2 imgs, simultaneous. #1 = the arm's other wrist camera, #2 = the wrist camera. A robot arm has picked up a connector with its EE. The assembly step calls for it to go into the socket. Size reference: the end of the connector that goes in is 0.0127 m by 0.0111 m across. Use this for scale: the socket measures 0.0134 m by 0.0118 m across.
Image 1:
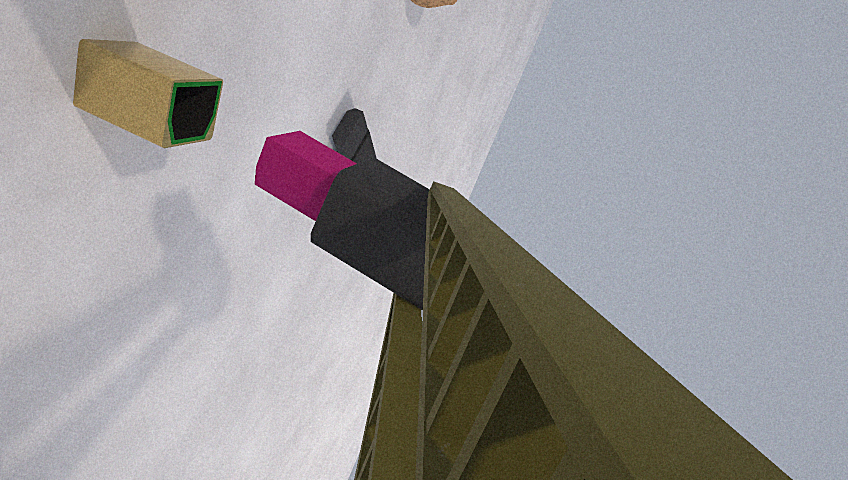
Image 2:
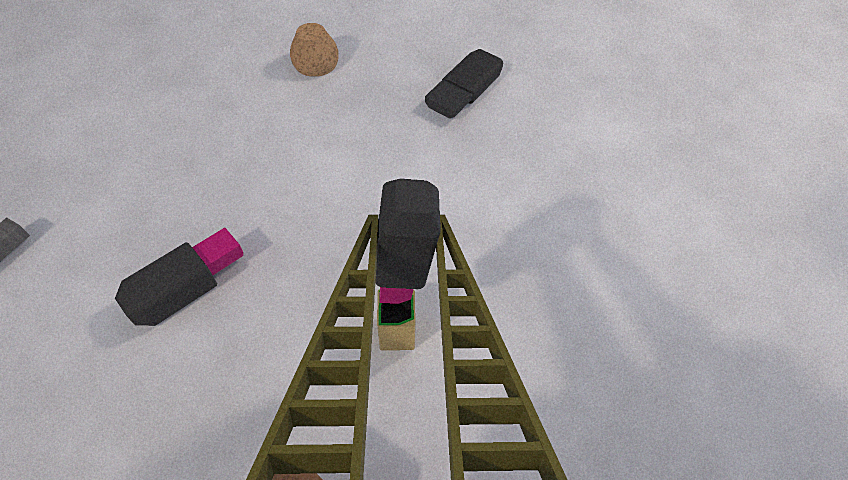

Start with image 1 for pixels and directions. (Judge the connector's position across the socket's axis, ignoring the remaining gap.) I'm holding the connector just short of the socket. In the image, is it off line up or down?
down

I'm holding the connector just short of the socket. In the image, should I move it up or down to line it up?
up

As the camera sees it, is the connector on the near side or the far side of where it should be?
the near side

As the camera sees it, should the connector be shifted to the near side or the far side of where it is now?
the far side

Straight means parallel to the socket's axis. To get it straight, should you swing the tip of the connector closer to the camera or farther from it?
farther

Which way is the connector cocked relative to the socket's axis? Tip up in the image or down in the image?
up

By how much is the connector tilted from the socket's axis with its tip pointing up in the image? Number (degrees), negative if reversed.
6
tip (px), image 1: (274, 156)
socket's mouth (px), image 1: (193, 112)
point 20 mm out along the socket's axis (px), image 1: (271, 147)
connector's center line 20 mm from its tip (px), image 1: (356, 205)
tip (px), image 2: (395, 287)
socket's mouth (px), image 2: (396, 307)
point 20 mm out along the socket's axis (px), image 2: (395, 282)
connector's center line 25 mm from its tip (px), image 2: (402, 249)
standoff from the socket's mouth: 23.3 mm
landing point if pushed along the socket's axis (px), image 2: (396, 316)
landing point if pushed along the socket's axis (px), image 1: (180, 114)
